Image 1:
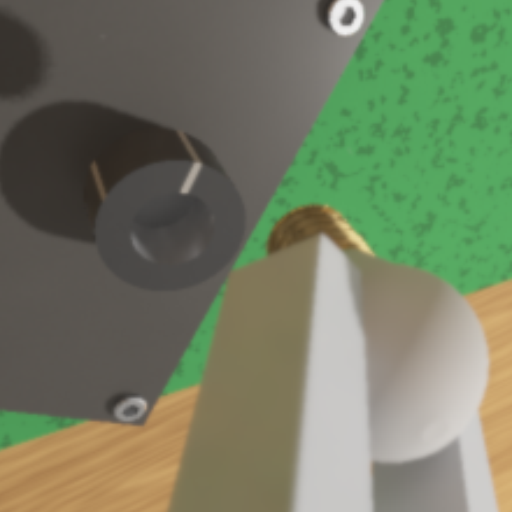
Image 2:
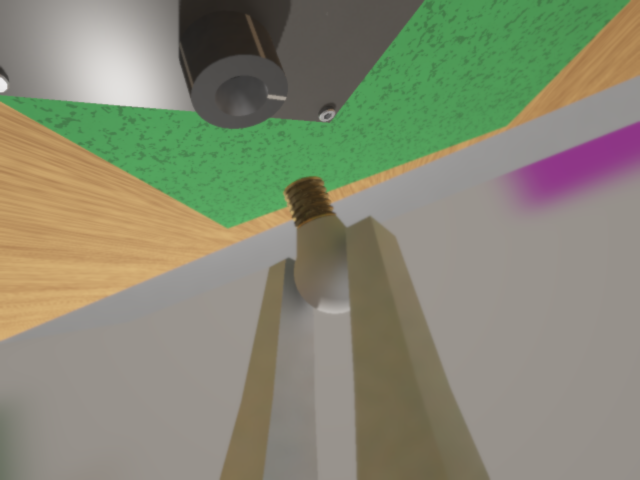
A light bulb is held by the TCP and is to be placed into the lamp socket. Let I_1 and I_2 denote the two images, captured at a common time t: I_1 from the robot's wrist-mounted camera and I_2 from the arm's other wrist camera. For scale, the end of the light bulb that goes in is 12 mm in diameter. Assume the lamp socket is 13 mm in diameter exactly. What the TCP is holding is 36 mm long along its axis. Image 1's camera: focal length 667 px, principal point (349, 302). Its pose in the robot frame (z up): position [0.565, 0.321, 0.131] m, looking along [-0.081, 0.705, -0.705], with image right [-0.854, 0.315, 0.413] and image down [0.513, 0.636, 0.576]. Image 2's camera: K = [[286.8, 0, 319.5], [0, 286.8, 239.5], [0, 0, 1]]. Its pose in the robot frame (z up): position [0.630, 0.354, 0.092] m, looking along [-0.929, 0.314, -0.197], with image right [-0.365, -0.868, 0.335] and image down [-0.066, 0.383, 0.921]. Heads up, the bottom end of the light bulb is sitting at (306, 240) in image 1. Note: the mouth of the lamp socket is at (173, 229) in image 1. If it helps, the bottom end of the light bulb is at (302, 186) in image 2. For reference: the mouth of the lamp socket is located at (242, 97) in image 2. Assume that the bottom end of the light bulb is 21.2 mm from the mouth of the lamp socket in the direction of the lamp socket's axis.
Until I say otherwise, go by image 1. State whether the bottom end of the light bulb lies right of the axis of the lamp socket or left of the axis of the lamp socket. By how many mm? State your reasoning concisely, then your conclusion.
Leading end at (306, 240), lamp socket at (173, 229)
Gap along the axis ≈ 21.2 mm
Pushed straight in, it lands at (256, 171)
Its miss has a component of 100.5 px right
Scale that way ≈ 6.42 px/mm
Offset = 100.5 / 6.42 = 15.7 mm
So: Right, 15.7 mm

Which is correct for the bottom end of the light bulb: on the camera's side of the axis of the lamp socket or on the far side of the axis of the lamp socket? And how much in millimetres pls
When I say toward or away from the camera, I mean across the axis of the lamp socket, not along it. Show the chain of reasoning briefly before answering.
Image 1: leading end at (306, 240), lamp socket at (173, 229)
Image 2: leading end at (302, 186), lamp socket at (242, 97)
Let g be the gap along the axis, d the offset away from image 1's camera, and s the offset to the right in image 1
s ≈ 15.7 mm
In image 1 it looks 8.0 mm out along the axis: 0.54 g + 0.84 d - 0.11 s = 8.0
In image 2 it looks 25.0 mm out along the axis: 0.76 g + 0.25 d + 0.6 s = 25.0
Solving: g = 21.2 mm, d = -2.0 mm
So: Camera's side, 2.0 mm
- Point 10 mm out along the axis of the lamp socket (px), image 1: (189, 264)
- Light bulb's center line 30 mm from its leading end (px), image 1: (408, 391)
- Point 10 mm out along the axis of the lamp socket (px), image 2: (254, 132)
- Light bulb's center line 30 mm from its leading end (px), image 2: (341, 289)
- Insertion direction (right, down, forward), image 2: [-0.34, -0.92, 0.20]
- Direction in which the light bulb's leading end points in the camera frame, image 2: [-0.34, -0.92, 0.22]
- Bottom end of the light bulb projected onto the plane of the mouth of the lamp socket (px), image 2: (279, 122)

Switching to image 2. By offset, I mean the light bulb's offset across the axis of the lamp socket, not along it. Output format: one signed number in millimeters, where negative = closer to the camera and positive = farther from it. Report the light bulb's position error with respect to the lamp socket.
14.1

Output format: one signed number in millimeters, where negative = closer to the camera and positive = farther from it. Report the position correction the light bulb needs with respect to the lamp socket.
-14.1
